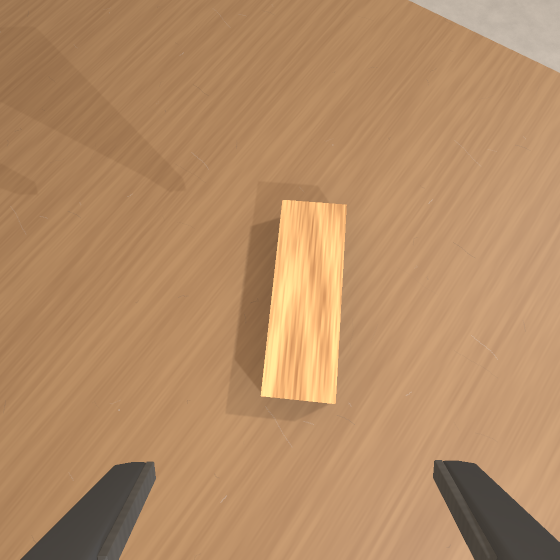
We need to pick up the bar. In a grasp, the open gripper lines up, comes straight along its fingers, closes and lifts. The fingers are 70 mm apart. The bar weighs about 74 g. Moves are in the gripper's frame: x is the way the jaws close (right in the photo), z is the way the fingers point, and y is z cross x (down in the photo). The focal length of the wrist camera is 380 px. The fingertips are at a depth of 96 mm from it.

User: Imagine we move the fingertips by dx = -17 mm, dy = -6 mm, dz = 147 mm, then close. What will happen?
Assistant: A finger hits the bar on the way in.
